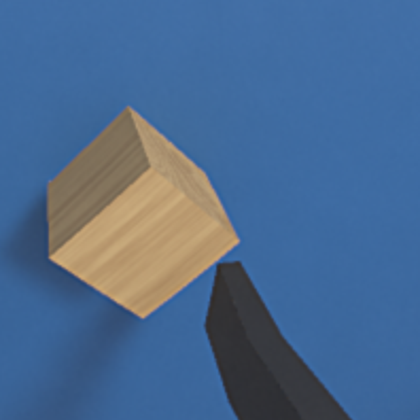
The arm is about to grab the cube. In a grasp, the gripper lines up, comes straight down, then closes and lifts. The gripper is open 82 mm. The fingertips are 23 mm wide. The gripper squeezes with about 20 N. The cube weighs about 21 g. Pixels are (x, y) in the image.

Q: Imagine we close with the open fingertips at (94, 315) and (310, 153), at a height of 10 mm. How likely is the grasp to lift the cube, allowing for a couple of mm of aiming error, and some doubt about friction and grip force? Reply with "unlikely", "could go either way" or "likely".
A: could go either way
